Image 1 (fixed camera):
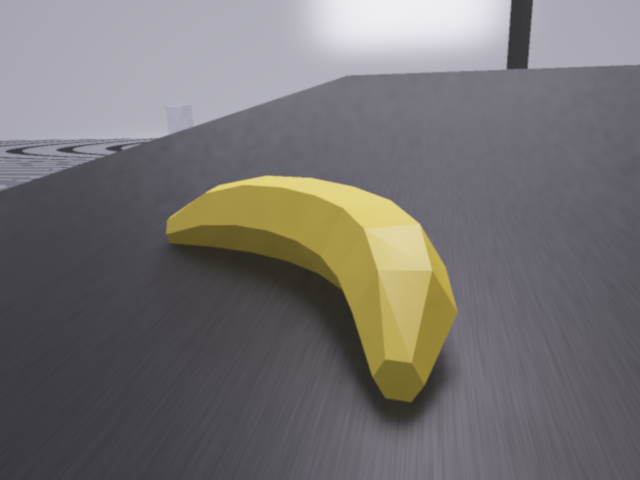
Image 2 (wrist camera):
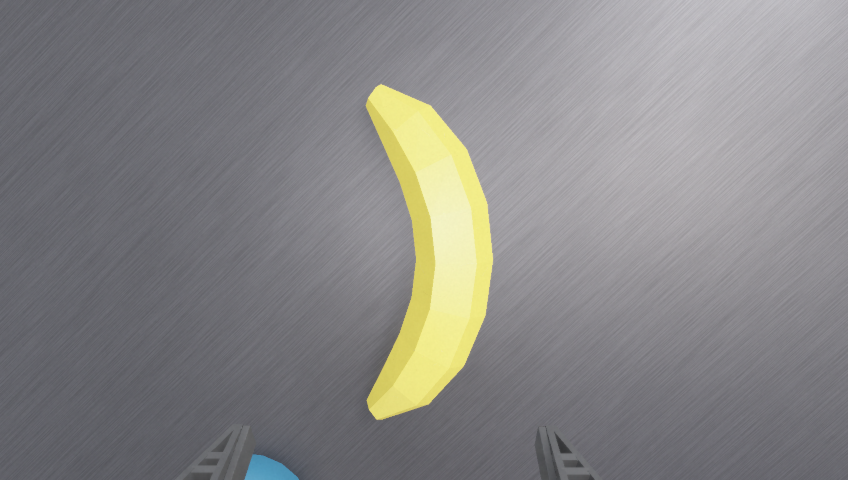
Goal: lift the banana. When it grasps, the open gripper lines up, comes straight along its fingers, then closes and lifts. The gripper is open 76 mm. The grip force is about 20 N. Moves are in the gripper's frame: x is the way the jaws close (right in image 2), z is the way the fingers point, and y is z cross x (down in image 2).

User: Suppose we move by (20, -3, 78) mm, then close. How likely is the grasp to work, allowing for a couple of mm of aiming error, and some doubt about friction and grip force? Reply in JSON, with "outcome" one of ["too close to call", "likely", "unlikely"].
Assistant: {"outcome": "too close to call"}

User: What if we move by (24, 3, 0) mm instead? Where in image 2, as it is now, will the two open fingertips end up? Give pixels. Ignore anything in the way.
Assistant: (344, 441) and (624, 442)

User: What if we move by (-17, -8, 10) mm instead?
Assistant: (196, 384) and (469, 385)

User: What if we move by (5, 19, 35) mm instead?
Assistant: (308, 378) and (525, 378)
